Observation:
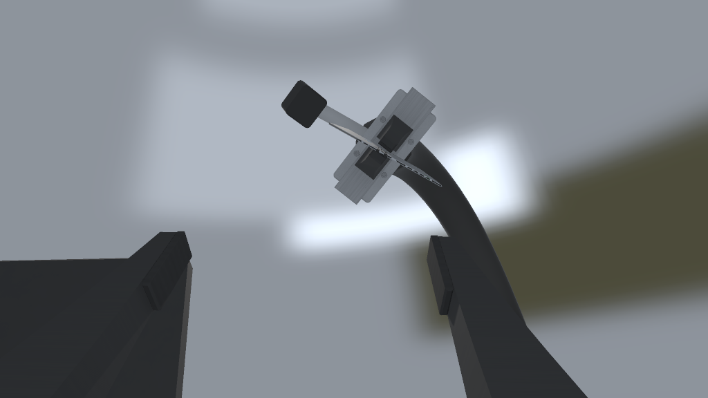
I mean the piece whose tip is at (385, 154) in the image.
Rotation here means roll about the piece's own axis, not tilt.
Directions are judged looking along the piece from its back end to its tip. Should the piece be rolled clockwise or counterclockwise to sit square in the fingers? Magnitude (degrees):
9° counterclockwise
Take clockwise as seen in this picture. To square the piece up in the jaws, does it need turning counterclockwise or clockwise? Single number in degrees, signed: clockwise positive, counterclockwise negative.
9
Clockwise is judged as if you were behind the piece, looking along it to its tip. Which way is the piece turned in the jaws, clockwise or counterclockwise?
clockwise
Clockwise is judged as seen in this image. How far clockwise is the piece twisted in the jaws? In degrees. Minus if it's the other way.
-9
